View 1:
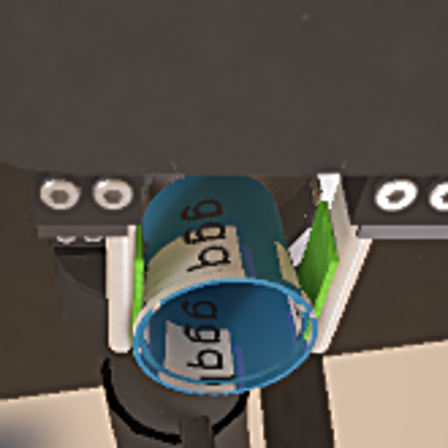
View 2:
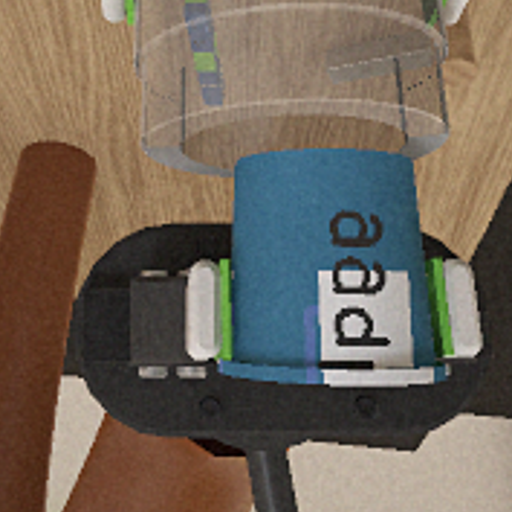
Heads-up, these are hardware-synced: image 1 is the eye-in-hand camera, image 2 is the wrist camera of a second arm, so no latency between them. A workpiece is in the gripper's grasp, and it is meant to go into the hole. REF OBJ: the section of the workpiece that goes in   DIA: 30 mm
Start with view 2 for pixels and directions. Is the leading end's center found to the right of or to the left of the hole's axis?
right
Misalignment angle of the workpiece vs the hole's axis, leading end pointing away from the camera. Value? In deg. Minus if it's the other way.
-4
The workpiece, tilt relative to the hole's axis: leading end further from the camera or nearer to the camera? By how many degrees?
nearer, 4°
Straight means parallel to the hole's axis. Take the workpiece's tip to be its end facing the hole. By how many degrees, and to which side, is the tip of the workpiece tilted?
2° to the right
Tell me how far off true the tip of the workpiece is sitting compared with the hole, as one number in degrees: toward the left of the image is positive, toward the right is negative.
-2°
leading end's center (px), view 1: [209, 225]
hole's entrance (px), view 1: [231, 208]
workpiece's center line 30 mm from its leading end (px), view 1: [222, 329]
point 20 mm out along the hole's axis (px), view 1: [238, 278]
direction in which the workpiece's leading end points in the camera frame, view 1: [-0.01, -0.80, 0.60]
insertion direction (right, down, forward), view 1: [0.01, -0.85, 0.53]
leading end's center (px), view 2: [322, 163]
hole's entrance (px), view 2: [292, 147]
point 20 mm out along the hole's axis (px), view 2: [298, 265]
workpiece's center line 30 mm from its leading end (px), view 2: [329, 351]
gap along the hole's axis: 3.4 mm
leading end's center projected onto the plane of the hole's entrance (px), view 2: [321, 144]
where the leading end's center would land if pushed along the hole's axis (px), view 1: [208, 214]
